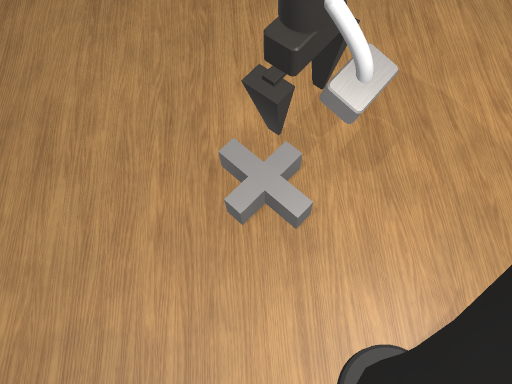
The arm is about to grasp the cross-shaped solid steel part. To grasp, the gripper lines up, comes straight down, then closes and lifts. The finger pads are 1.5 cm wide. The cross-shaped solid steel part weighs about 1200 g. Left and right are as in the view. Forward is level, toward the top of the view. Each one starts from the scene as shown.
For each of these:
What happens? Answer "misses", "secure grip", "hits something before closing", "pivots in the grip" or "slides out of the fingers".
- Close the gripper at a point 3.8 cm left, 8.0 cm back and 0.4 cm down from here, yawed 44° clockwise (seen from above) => misses
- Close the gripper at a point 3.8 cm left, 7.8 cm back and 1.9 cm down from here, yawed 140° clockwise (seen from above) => secure grip
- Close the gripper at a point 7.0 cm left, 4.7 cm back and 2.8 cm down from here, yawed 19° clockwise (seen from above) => pivots in the grip
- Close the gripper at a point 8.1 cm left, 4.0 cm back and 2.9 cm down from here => pivots in the grip
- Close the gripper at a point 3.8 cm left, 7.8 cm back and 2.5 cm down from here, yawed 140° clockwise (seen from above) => secure grip
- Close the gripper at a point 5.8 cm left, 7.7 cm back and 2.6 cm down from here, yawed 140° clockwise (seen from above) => hits something before closing
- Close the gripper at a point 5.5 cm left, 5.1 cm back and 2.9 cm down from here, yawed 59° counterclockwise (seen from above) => hits something before closing
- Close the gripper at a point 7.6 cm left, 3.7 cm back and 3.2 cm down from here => pivots in the grip
